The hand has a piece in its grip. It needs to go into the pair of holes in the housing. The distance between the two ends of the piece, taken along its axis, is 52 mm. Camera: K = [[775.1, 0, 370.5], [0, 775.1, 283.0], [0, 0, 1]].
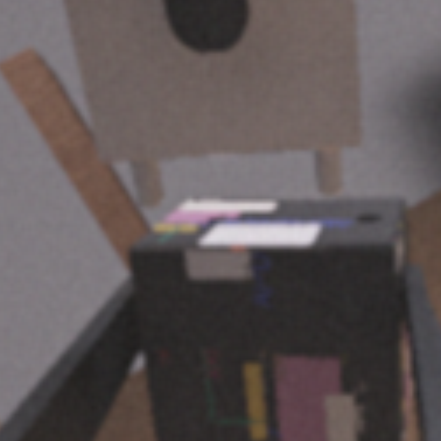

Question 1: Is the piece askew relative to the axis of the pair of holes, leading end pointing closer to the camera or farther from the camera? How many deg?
9.3° farther
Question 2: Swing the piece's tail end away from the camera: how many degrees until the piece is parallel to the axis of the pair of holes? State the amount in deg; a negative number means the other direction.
9.3
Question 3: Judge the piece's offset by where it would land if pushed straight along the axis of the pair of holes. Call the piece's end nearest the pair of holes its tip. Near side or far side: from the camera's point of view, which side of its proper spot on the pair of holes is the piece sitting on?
Near side
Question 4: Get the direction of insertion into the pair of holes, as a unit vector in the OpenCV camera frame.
[0.03, 0.94, 0.34]
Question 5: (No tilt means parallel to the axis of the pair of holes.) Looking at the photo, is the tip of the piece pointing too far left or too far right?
It's pointing too far right.
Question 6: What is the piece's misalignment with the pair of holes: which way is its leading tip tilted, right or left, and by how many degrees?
Right, 1.8 degrees
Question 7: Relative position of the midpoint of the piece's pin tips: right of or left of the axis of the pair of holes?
left
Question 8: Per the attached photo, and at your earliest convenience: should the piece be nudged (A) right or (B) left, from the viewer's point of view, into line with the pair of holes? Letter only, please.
A
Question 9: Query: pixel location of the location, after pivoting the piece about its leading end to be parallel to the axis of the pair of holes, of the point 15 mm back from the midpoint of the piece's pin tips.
(234, 115)
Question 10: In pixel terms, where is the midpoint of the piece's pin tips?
(241, 197)
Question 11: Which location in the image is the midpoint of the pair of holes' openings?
(293, 218)
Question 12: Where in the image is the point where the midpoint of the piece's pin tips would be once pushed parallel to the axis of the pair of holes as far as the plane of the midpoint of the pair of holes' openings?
(246, 251)
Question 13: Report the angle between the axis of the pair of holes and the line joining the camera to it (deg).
75.1
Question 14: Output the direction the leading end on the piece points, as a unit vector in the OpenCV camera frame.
[0.04, 0.87, 0.49]
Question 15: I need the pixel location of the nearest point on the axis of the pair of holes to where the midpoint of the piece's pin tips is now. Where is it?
(290, 171)
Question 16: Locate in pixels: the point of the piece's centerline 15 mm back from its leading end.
(231, 118)
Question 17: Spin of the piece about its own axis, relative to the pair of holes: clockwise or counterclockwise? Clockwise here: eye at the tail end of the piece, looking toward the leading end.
counterclockwise
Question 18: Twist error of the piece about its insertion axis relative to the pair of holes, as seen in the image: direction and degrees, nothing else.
counterclockwise 9.9°
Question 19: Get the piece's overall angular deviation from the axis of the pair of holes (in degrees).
9.5
